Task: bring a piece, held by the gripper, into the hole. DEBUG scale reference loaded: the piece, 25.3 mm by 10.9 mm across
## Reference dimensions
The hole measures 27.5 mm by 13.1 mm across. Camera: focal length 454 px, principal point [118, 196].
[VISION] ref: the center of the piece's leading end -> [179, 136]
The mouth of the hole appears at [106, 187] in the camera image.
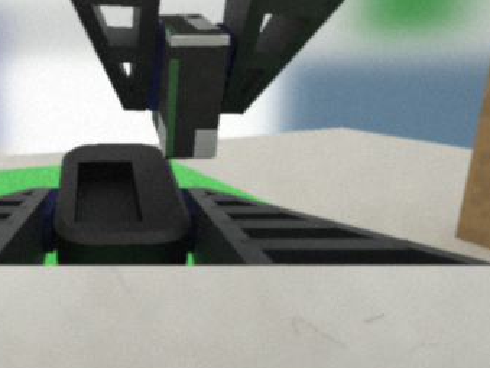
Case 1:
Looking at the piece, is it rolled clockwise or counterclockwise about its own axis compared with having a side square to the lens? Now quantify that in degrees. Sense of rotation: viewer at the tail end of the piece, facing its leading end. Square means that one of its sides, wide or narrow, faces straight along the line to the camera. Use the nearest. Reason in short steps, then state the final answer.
Across its leading end, its midline runs from [157, 136] to [202, 135]
Square to the camera, that would run from [156, 135] to [203, 137]
So it's rolled about 11° counterclockwise
Answer: Counterclockwise, 11 deg
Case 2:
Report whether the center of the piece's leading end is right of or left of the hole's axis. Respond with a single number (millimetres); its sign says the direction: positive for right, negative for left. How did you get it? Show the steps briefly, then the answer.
Leading end at [179, 136], hole at [106, 187]
Gap along the axis ≈ 6.5 mm
Pushed straight in, it lands at [177, 161]
Its miss has a component of 69.9 px right
Scale that way ≈ 4.35 px/mm
Offset = 69.9 / 4.35 = 16.1 mm
Answer: 16.1
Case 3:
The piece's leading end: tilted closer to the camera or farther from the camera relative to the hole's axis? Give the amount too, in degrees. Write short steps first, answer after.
If it were straight, the piece would be seen about 68° from end-on
It's seen about 67° from end-on
Its tail end leans 68 - 67 = 1° closer to the camera, so its leading end points farther from the camera
Answer: Farther, 1 deg
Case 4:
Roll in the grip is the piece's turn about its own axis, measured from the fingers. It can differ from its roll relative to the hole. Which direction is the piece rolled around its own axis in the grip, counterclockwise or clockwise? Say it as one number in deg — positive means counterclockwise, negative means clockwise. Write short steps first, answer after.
Across its leading end, its midline runs from [157, 136] to [202, 135]
Square in the fingers, that would run from [157, 136] to [202, 135]
So it's rolled about 0°
Answer: 0
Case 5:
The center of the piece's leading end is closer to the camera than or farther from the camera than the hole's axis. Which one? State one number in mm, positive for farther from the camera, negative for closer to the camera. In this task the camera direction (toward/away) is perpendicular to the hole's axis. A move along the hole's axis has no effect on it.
15.0
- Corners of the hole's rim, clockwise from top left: [77, 161], [131, 160], [143, 221], [74, 222]
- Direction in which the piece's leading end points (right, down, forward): [0.00, 0.86, 0.51]
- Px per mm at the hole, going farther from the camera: 2.2
